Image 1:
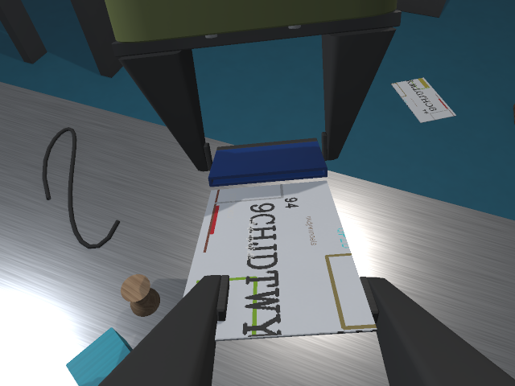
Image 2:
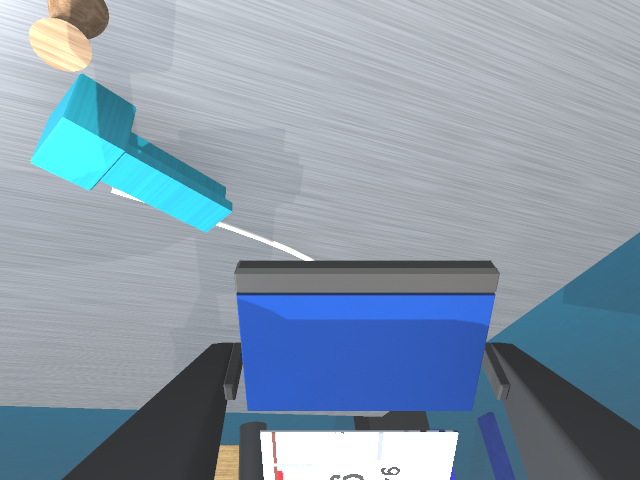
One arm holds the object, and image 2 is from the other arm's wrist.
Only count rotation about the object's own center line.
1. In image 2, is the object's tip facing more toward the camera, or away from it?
toward
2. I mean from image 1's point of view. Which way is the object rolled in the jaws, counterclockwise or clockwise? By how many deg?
6.2 degrees counterclockwise
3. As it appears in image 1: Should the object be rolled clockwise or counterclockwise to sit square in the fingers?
clockwise
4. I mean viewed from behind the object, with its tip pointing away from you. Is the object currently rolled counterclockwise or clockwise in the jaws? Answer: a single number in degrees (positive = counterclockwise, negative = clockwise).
6.2
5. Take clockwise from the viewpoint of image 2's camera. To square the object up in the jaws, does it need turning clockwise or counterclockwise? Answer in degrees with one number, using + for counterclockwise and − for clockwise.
6.2
